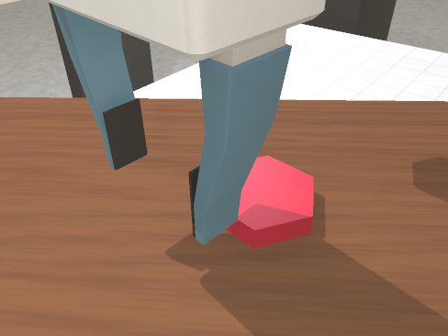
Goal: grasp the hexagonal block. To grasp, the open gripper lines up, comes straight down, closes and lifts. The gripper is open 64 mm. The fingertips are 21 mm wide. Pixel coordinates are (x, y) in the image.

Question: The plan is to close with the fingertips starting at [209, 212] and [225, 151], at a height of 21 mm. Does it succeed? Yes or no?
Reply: No
